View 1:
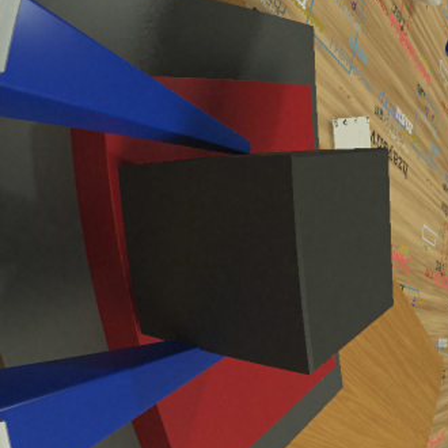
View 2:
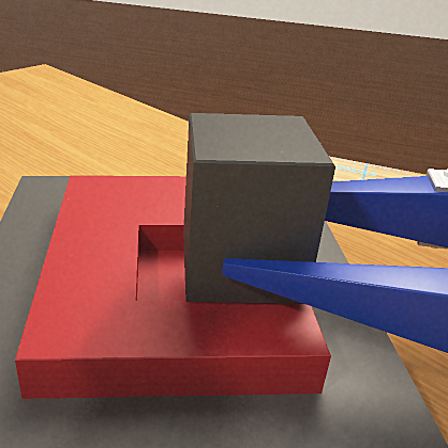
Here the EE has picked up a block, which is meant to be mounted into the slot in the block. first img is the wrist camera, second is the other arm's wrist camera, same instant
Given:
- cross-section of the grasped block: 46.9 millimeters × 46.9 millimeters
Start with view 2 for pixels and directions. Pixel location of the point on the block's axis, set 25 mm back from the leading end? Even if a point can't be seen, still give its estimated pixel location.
[245, 217]
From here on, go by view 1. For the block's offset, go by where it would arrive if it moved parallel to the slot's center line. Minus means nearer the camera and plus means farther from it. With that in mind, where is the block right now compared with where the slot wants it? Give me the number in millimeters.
-17.5 mm
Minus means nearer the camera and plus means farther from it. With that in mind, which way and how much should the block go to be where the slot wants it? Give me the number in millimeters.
+17.5 mm
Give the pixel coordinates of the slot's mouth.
[220, 246]
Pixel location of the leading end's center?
[184, 236]
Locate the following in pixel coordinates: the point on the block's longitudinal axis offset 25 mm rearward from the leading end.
[243, 240]
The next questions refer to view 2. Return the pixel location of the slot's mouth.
[200, 258]
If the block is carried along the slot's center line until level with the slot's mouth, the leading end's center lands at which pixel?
[239, 268]
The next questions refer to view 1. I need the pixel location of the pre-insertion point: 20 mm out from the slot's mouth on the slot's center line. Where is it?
[265, 248]
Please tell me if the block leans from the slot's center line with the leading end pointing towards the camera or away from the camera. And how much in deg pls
0°
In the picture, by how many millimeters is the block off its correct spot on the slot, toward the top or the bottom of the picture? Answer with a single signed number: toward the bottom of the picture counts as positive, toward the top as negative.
-2.6 mm
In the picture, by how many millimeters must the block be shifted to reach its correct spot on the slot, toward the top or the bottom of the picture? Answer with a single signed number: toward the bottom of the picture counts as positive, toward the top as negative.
+2.6 mm
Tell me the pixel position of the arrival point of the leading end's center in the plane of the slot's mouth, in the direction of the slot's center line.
[183, 236]
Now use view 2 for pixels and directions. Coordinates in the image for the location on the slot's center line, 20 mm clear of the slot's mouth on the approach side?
[202, 220]
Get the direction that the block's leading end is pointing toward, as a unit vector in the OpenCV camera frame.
[-0.04, 0.87, 0.50]
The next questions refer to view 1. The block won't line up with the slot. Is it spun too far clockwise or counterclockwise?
It's spun 2° too far clockwise.
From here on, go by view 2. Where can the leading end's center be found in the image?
[239, 267]
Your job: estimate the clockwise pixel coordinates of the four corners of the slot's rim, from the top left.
[138, 224], [251, 225], [274, 300], [135, 300]
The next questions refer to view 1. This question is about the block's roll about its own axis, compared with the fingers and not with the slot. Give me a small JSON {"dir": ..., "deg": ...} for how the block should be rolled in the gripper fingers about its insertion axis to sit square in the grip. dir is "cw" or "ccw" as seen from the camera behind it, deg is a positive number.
{"dir": "cw", "deg": 12}
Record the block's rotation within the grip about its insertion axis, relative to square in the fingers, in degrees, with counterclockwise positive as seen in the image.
+12°
